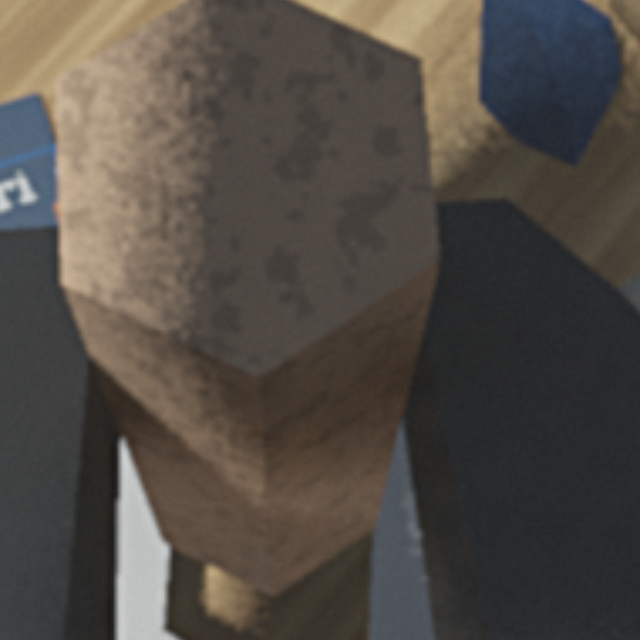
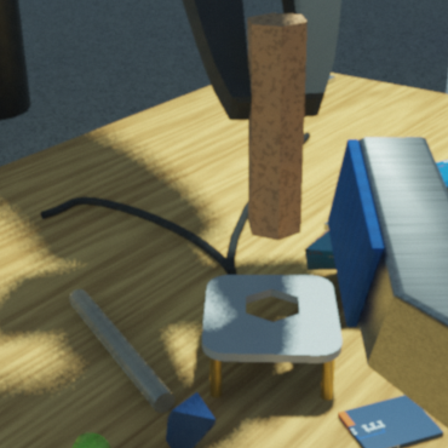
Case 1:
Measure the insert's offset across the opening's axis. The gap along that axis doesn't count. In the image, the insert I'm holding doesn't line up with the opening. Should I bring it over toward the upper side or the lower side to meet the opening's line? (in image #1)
lower

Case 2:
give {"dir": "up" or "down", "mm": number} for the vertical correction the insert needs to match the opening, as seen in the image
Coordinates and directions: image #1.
{"dir": "down", "mm": 4}

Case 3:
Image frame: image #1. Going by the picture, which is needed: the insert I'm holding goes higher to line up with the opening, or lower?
lower

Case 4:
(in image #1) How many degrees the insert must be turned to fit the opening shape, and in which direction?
7° clockwise

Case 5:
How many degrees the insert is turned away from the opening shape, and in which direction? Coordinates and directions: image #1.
7° counterclockwise

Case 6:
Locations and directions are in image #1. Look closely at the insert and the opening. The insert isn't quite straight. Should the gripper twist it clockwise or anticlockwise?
clockwise
